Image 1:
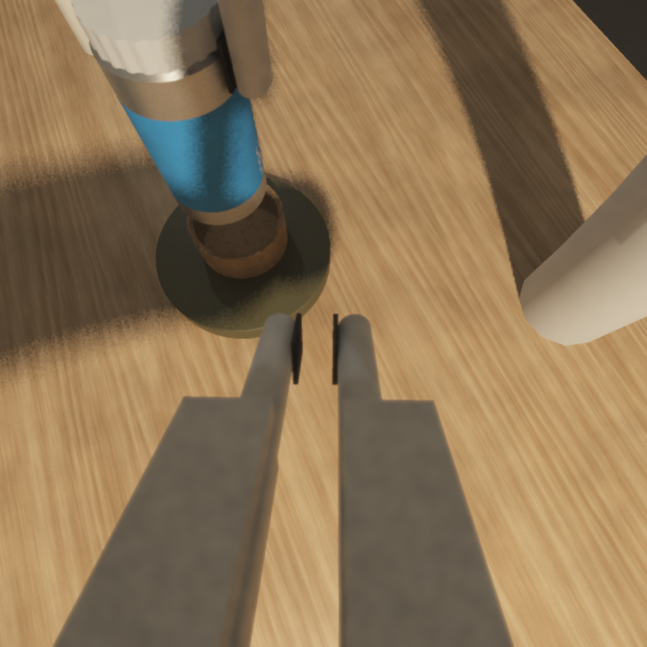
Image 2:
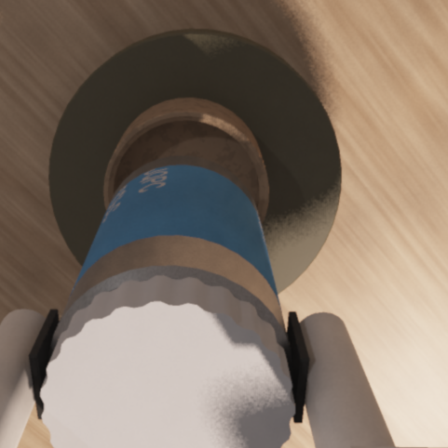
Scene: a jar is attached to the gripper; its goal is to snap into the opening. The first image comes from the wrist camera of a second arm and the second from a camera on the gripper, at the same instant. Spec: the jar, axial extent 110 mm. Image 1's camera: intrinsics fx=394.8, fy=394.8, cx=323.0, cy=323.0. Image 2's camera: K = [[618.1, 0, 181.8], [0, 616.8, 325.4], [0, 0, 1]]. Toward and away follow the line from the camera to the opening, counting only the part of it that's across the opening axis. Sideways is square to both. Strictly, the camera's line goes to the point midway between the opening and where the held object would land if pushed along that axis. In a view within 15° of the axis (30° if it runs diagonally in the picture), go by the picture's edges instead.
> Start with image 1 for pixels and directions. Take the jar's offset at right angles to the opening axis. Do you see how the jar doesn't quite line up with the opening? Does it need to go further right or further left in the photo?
It needs to go further right.
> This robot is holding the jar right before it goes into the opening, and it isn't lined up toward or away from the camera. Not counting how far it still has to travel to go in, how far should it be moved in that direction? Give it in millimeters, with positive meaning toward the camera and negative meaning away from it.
-1.5 mm
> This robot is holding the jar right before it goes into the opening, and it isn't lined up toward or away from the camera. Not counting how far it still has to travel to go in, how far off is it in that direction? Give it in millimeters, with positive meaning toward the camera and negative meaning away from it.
+1.5 mm
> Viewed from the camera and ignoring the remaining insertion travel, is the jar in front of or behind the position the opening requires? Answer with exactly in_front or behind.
in_front
